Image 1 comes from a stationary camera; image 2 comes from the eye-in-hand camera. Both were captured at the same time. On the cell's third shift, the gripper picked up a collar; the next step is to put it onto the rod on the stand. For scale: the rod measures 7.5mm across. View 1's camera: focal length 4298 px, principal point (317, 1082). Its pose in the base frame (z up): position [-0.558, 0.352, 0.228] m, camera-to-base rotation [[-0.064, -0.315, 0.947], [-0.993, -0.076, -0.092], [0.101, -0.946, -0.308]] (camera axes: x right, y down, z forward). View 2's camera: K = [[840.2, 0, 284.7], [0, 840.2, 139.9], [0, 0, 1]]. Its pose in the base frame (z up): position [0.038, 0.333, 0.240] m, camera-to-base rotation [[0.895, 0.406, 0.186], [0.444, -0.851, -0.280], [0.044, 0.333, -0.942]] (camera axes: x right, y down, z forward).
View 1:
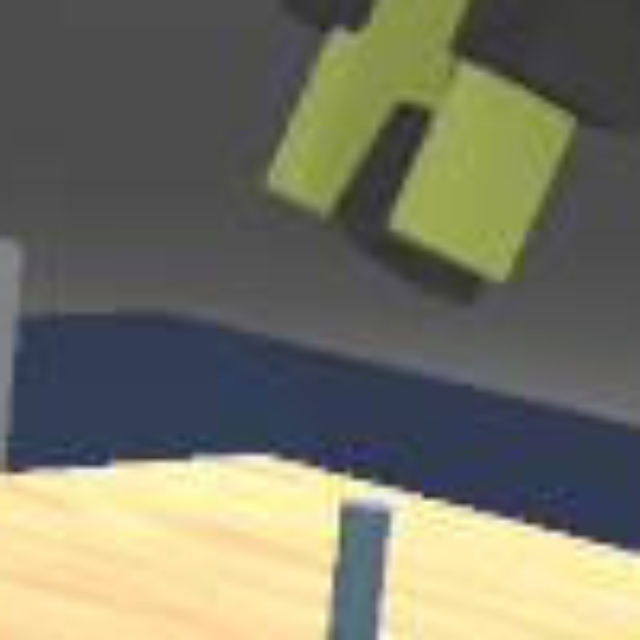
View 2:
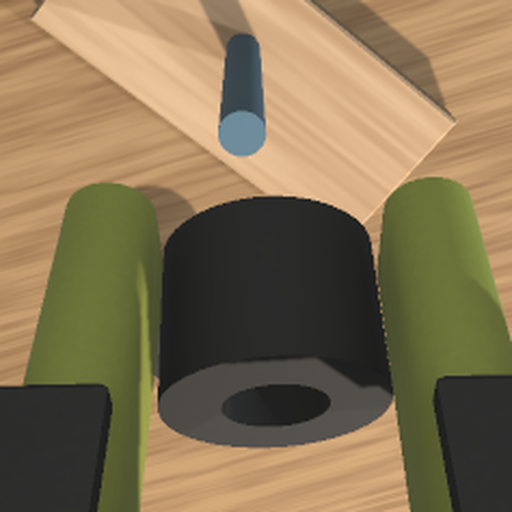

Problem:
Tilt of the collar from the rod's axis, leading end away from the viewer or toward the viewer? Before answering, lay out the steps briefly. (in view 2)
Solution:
Leading end at (267, 254)
10 mm back along its center line: (272, 332)
If it were straight, that would be at (270, 297)
The difference has a component of 42.0 px away from the viewer
At about 8.06 px/mm, that's 42.0 / 8.06 = 5.2 mm
Its rear end leans asin(5.2 / 10) = 31° that way, so its leading end points toward the viewer
So: Toward
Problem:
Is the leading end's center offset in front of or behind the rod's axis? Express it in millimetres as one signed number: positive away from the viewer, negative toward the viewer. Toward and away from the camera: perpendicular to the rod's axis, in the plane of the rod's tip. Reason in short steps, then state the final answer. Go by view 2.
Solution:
View 2: leading end at (267, 254), rod at (242, 134)
View 1: leading end at (399, 259), rod at (366, 502)
Let g be the gap along the axis, d the offset away from view 2's camera, and s the offset to the right in view 2
s ≈ 3.1 mm
In view 2 it looks 14.1 mm out along the axis: 0.33 g + 0.94 d - 0.03 s = 14.1
In view 1 it looks 34.7 mm out along the axis: 0.98 g + 0.09 d + 0.15 s = 34.7
Solving: g = 34.7 mm, d = 2.9 mm
So: 2.9
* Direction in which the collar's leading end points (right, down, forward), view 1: [-0.52, 0.85, -0.02]
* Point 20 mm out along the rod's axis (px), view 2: (241, 183)
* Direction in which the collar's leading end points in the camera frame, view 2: [-0.06, -0.77, 0.63]
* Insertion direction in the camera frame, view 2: [-0.04, -0.33, 0.94]
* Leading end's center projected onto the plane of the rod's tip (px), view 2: (262, 152)
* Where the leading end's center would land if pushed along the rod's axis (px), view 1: (374, 498)
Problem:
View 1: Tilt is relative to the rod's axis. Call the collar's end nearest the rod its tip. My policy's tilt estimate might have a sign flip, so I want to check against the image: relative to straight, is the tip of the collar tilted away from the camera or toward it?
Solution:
The tip is tilted toward the camera.
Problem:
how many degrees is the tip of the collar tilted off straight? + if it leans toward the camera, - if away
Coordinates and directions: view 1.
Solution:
+19°
